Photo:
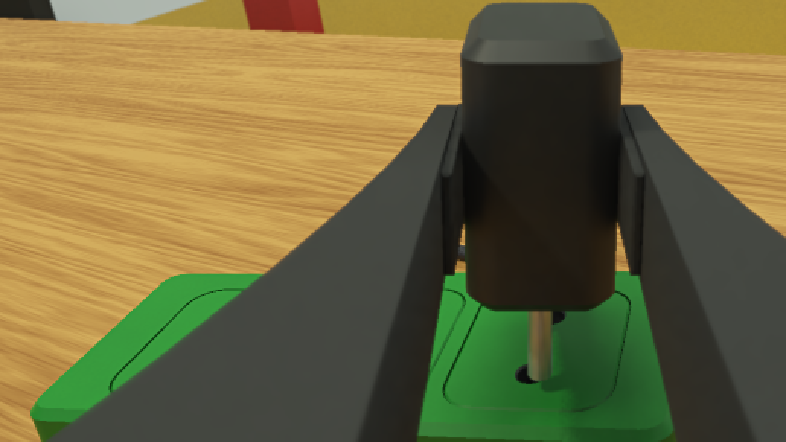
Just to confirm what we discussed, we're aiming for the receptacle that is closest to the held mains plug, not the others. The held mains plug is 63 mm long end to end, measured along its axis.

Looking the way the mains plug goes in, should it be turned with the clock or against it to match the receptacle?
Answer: With it

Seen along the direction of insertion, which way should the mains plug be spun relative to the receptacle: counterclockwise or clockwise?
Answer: It should be spun clockwise.

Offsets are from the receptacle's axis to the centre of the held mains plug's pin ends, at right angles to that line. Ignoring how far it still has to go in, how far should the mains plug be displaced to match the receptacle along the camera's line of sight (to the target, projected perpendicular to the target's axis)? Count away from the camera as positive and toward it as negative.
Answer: +4.5 mm

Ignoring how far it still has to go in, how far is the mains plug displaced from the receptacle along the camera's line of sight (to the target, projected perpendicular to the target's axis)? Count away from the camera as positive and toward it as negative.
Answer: -4.5 mm

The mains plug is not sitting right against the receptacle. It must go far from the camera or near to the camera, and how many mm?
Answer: Far from the camera, by 4.5 mm.

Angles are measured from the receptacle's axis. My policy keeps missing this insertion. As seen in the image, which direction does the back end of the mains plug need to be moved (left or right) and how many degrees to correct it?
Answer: Left, 8 degrees

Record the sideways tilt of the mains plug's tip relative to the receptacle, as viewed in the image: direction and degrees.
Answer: Left, 8°

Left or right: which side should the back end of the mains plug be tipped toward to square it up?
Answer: Left

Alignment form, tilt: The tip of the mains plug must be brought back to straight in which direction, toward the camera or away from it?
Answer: The tip must be brought back 3° away from the camera.

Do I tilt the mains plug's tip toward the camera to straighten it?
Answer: No.

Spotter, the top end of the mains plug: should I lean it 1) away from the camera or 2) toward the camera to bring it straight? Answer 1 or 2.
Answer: 2
